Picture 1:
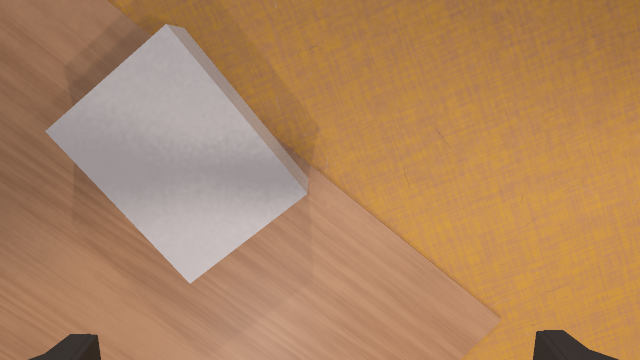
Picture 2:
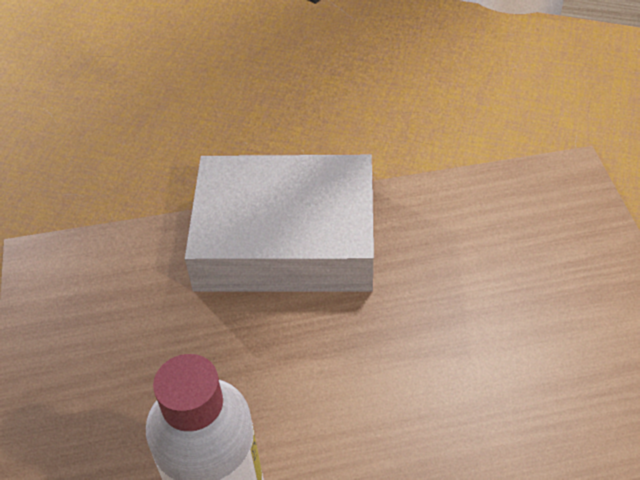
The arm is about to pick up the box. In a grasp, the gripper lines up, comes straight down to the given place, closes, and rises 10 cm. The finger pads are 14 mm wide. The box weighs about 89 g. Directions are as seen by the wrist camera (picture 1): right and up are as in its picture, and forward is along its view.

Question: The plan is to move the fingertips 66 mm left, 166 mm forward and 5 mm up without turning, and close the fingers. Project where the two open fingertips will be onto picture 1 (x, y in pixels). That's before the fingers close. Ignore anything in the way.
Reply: [120, 245] and [298, 244]

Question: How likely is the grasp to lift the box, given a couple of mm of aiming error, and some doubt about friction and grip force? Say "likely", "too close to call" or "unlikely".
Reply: unlikely
